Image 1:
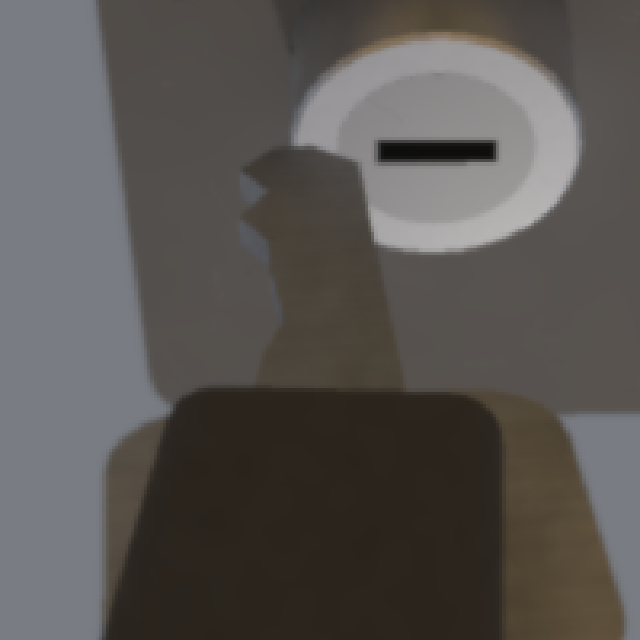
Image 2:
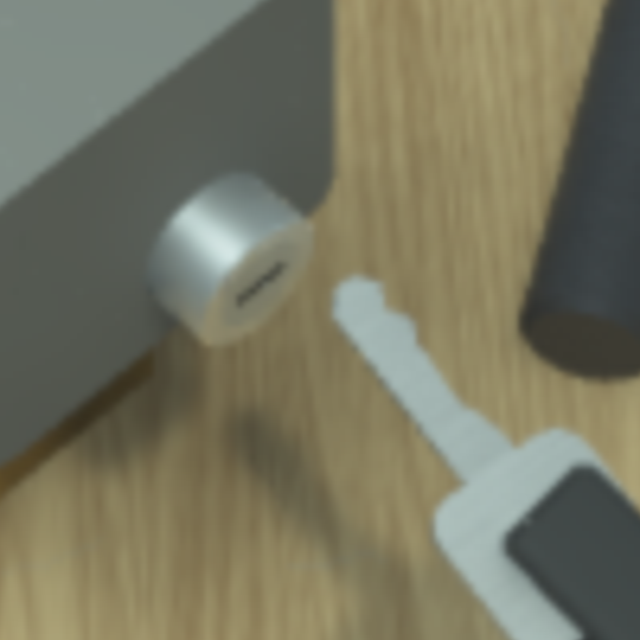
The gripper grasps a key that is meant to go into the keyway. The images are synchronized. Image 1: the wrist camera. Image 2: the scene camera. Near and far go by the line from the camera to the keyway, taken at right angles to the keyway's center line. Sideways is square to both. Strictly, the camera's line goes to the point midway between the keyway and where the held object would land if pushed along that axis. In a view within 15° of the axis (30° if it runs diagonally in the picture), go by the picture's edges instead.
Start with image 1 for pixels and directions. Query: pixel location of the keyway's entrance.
x=436, y=151

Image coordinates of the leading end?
x=293, y=159

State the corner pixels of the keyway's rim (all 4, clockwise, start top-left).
x=375, y=140, x=498, y=139, x=497, y=162, x=375, y=163

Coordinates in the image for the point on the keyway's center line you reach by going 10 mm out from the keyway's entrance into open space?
x=441, y=245

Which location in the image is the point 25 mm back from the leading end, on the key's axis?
x=322, y=350

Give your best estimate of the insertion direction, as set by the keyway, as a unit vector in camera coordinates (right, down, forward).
[-0.04, -0.77, 0.63]

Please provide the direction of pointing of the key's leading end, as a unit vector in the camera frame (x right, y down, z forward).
[-0.14, -0.59, 0.80]

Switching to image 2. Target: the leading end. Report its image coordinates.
x=344, y=284

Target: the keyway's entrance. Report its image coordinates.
x=259, y=284

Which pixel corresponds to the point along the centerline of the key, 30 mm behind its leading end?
x=478, y=455

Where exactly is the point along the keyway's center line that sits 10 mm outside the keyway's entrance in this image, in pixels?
x=310, y=329

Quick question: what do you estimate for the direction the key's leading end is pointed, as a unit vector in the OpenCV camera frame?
[-0.60, -0.76, 0.25]

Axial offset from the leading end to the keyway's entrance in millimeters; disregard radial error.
5.9 mm

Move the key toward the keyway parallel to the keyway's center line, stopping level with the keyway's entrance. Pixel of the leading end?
x=314, y=258

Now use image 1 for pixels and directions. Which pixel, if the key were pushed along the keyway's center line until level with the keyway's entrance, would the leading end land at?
x=294, y=104

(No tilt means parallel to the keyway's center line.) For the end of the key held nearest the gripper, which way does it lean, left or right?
right

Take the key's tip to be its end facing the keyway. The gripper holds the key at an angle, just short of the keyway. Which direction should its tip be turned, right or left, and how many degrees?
Right, 5 degrees

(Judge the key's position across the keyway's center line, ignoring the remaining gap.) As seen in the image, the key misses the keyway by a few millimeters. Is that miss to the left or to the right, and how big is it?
To the left, 10.3 mm

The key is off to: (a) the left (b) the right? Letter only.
a

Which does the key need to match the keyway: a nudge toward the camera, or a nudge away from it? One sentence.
It needs a nudge away from the camera.

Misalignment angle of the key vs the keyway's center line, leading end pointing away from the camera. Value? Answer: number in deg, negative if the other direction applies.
+14

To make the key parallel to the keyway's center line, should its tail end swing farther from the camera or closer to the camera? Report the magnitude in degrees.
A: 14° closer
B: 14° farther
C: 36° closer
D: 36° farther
B
